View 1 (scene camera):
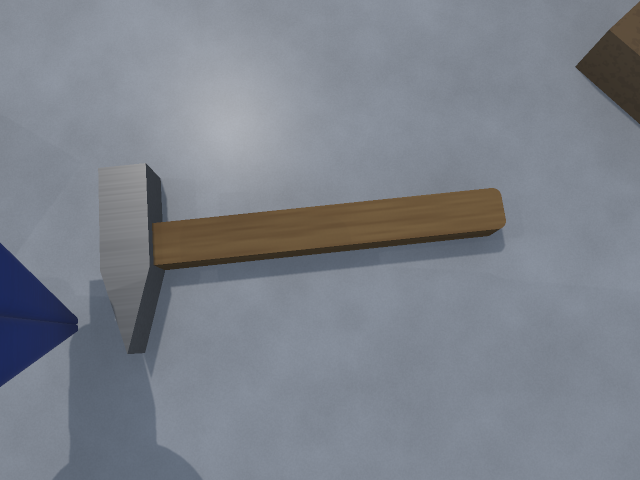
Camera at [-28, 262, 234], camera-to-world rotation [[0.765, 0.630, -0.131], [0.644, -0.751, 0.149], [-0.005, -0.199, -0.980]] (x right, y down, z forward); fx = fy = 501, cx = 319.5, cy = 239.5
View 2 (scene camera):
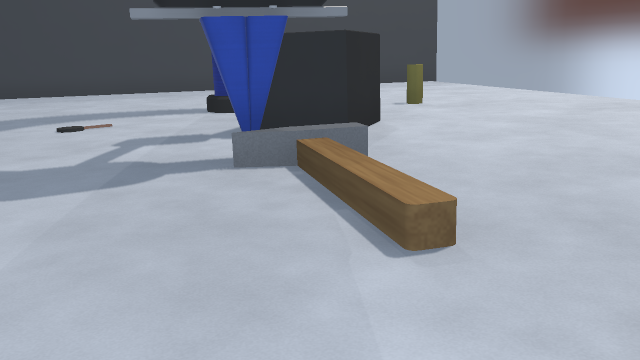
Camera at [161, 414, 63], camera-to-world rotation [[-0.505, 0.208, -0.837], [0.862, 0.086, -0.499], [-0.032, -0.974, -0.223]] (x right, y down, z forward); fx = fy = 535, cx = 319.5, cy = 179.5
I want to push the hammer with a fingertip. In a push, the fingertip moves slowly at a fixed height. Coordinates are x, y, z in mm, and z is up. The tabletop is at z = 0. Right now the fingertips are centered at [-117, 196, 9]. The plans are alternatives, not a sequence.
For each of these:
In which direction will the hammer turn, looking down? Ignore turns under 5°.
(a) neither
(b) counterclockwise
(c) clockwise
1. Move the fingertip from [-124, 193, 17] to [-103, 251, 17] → b
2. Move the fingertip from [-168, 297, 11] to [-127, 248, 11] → b
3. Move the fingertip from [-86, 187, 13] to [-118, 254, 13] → b
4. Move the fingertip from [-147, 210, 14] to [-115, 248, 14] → a
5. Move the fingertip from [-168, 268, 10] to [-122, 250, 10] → a
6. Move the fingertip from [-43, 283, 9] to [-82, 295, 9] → b
